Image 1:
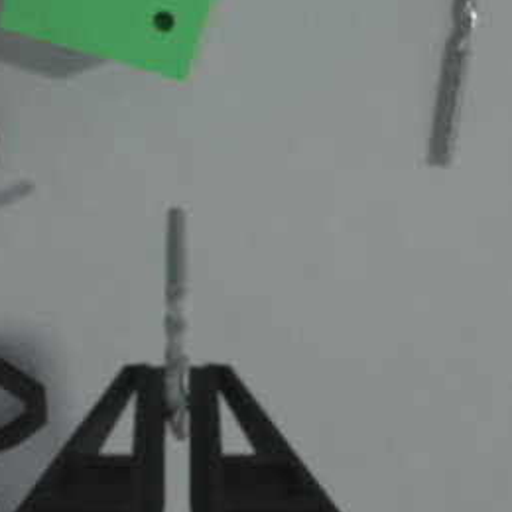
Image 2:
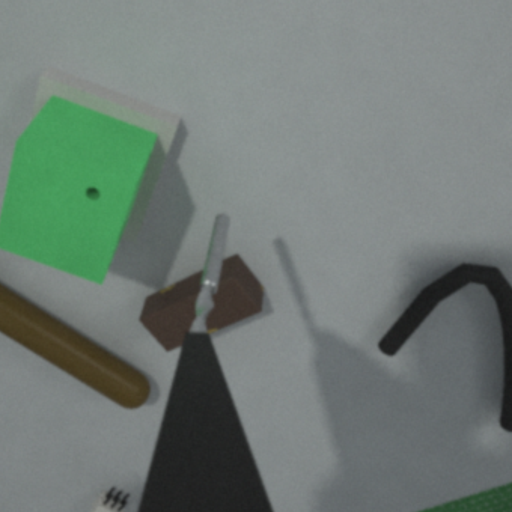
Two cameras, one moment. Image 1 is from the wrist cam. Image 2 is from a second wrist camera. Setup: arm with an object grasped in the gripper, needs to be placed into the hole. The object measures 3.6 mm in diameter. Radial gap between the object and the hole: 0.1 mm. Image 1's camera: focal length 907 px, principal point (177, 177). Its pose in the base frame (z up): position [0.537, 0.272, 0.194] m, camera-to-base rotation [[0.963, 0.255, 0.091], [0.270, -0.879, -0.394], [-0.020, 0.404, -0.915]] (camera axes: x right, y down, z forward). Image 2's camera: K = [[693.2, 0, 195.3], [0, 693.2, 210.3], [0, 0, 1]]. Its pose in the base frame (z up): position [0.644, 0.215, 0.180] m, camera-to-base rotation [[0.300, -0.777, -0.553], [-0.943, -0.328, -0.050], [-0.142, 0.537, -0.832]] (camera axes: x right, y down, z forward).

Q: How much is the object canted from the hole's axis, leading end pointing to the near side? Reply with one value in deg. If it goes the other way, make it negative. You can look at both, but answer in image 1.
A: 0
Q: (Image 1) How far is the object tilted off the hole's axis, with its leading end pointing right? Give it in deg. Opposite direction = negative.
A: -1
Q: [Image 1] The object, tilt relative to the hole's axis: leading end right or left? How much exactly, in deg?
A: left, 1°
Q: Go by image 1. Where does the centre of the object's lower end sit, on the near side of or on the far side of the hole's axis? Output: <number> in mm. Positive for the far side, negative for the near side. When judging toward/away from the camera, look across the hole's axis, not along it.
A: 34
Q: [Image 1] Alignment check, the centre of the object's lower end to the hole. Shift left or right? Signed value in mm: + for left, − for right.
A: 5
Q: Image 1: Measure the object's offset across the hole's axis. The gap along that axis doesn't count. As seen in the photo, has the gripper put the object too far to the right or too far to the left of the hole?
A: It has put it too far to the right.
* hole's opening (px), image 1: (163, 21)
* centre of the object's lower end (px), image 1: (175, 215)
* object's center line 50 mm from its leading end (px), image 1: (177, 380)
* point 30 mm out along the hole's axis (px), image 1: (156, 71)
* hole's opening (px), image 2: (92, 193)
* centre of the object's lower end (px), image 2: (222, 219)
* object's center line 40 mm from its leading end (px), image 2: (199, 331)
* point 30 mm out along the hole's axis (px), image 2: (56, 264)
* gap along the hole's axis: 9 mm
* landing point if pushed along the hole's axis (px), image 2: (226, 199)
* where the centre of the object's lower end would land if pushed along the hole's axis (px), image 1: (176, 195)
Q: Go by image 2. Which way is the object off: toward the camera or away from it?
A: Toward the camera, 12 mm.
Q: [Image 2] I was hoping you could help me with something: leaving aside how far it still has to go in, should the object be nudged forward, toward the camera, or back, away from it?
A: back
